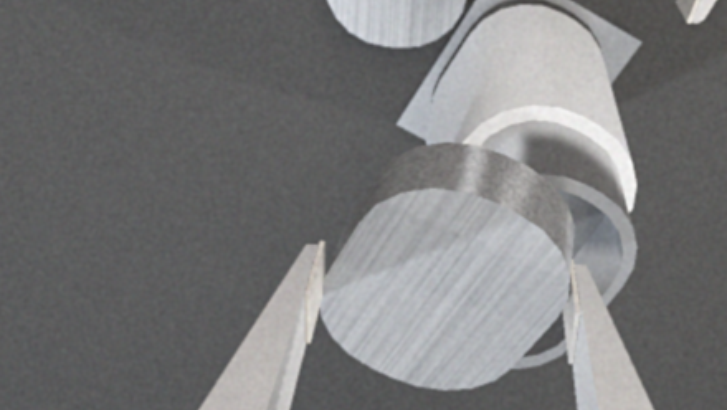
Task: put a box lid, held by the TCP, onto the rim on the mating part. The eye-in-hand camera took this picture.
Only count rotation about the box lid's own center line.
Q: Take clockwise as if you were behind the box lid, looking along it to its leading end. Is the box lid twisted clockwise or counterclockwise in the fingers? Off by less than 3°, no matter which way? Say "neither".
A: Clockwise
